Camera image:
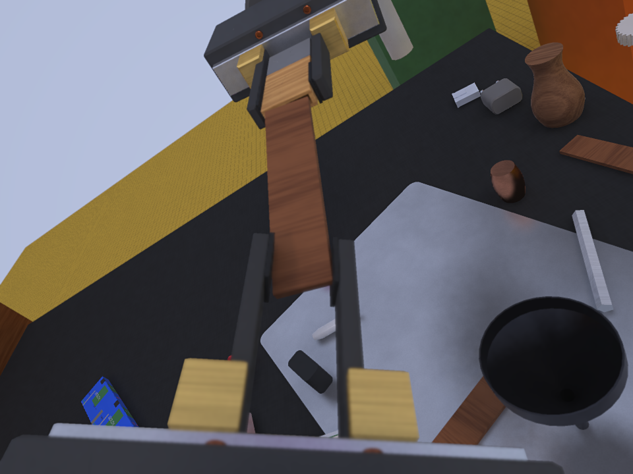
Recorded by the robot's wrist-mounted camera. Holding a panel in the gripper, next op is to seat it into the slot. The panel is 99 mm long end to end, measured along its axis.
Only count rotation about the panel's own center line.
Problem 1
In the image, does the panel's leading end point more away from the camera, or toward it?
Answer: Away

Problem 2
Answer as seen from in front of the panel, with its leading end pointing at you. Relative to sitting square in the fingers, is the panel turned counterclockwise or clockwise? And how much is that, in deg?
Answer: Clockwise, 24.4 degrees
